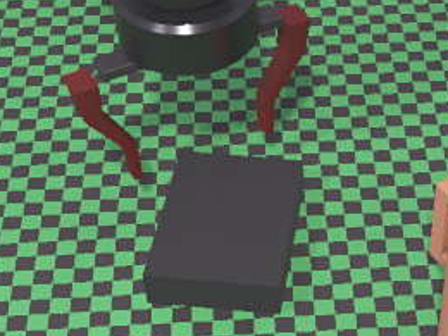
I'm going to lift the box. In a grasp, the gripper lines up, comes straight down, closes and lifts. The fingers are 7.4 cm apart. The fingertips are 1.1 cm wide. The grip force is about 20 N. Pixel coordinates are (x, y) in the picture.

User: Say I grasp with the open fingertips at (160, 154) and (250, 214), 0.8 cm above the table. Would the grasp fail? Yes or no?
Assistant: Yes
